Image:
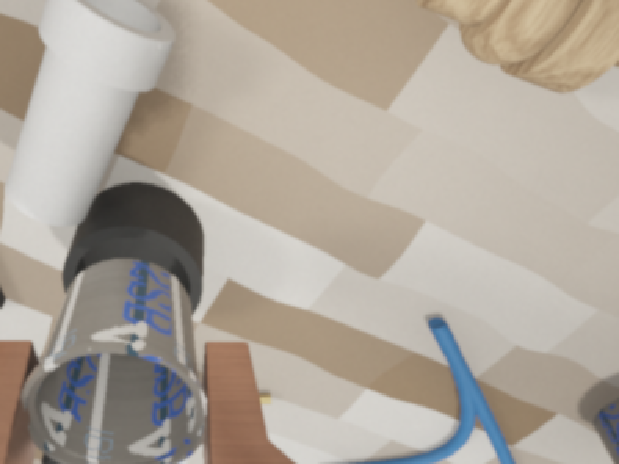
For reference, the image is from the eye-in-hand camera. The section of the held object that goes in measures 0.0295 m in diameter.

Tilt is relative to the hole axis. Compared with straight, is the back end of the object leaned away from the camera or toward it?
Toward the camera

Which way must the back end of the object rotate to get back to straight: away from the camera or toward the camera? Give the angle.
Away from the camera, 4°

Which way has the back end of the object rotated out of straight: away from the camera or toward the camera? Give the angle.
Toward the camera, 4°

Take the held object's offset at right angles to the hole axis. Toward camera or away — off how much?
15.9 mm toward the camera.

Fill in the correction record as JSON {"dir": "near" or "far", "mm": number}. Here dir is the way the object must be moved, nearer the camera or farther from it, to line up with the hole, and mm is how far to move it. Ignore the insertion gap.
{"dir": "far", "mm": 15.9}

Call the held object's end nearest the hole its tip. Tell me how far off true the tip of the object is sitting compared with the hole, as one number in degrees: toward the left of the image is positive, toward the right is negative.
2°
